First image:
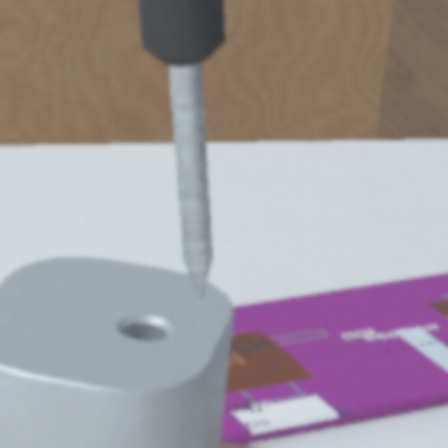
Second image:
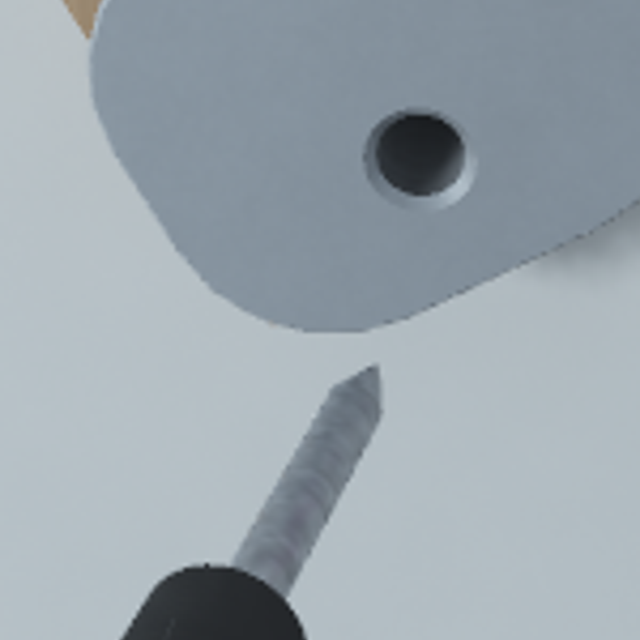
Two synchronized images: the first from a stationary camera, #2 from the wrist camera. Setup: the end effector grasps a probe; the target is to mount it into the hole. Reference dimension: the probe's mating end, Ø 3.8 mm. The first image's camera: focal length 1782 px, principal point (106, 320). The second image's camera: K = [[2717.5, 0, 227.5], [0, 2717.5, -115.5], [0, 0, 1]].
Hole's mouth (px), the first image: (145, 327)
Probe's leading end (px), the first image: (200, 297)
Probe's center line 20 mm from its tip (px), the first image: (191, 153)
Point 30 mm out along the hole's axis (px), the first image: (163, 113)
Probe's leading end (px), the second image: (376, 368)
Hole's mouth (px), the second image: (420, 160)
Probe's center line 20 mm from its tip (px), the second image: (294, 515)
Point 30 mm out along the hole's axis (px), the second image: (385, 380)
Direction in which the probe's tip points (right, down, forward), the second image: [0.29, -0.28, 0.91]
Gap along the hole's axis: 0.0092 m
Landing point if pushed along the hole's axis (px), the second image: (386, 302)
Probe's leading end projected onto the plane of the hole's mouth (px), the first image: (194, 362)
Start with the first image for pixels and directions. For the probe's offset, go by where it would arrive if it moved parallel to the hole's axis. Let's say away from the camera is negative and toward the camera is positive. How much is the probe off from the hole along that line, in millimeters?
+8.9 mm
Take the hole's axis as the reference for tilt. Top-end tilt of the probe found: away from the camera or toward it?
The top end is tilted 5° toward the camera.
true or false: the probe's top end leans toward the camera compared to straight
true
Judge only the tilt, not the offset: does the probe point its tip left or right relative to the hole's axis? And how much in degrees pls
Right, 8°
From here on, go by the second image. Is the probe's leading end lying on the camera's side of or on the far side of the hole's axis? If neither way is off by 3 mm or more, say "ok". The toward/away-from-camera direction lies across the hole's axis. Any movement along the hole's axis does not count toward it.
Far side
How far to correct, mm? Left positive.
-0.7 mm
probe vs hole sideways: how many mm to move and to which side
0.7 mm, right
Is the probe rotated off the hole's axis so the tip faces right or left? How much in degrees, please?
Right, 10°
